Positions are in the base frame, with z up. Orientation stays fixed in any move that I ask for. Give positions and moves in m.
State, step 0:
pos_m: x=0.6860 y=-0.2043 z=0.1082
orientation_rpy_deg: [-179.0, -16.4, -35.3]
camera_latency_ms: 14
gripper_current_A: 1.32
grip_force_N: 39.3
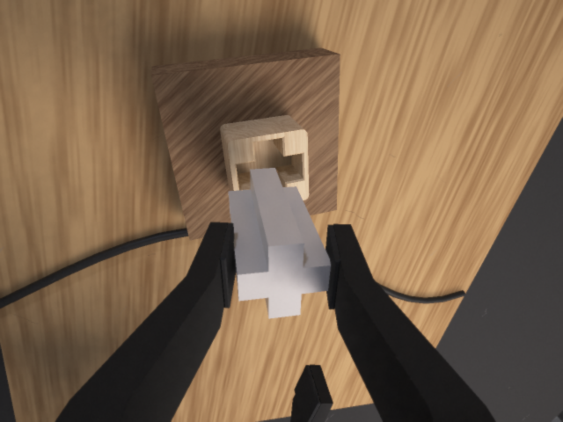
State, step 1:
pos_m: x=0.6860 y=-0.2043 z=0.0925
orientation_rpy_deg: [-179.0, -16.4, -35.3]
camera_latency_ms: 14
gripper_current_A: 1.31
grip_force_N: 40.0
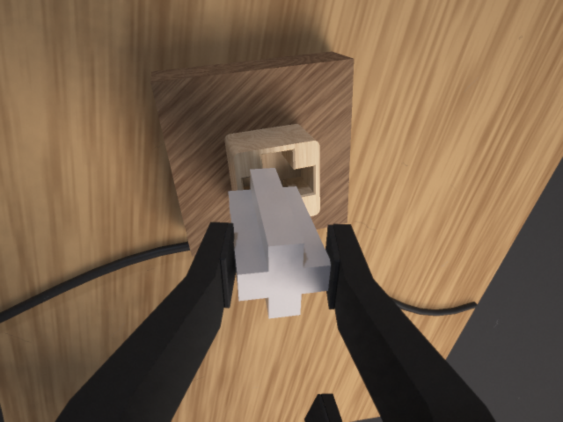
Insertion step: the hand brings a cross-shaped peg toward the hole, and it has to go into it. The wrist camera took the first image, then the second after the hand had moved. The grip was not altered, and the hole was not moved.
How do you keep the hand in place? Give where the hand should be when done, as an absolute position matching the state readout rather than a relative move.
x=0.6860 y=-0.2043 z=0.0925

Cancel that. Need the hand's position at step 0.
x=0.6860 y=-0.2043 z=0.1082
